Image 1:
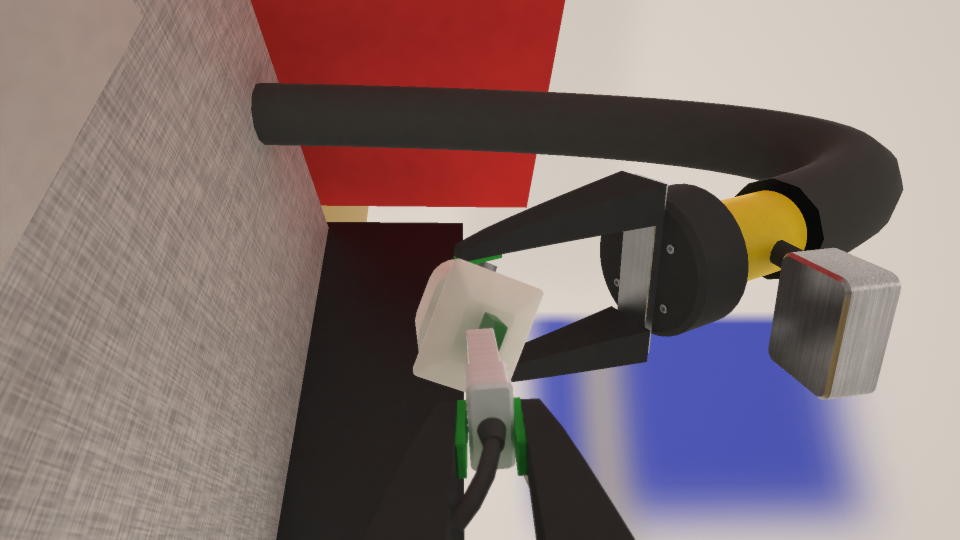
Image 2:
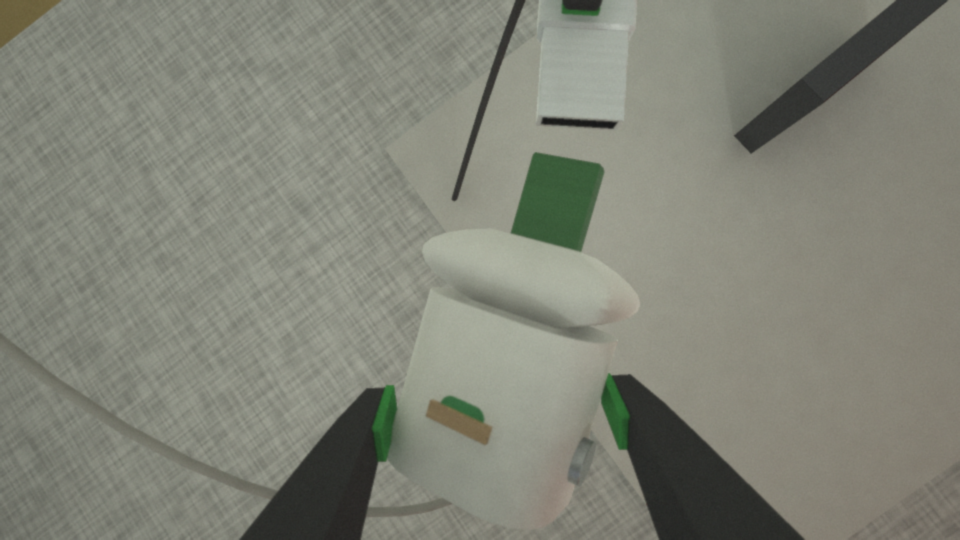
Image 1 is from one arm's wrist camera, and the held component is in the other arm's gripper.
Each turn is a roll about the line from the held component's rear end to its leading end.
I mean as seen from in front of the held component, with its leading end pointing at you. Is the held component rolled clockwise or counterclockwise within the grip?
Clockwise
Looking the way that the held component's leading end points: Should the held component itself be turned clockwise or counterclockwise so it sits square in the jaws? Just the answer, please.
Clockwise
